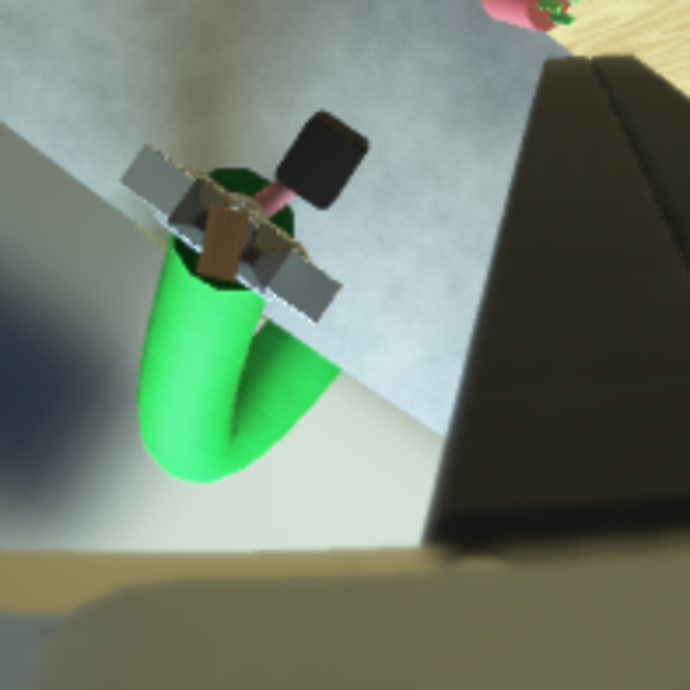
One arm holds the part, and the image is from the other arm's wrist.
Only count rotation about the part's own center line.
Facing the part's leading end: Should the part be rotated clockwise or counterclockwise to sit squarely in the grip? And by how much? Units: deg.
23 degrees clockwise
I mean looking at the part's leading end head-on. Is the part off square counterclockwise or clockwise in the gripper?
Counterclockwise
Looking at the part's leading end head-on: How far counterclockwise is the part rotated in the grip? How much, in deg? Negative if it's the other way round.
23
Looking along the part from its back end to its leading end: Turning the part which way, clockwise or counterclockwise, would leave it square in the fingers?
Counterclockwise
